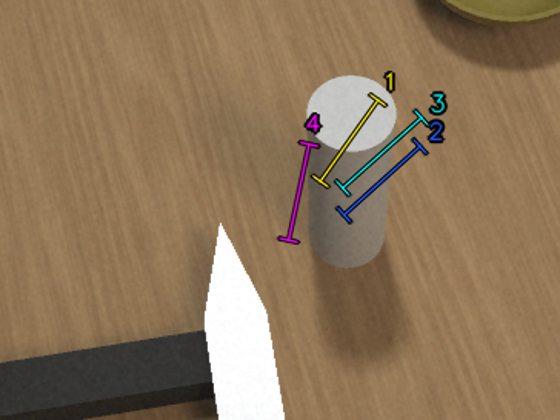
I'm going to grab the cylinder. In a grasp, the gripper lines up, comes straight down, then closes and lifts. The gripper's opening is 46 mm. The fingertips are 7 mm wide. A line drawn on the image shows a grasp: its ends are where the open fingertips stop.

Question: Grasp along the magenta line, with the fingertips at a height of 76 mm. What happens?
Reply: A finger hits the cylinder on the way in.
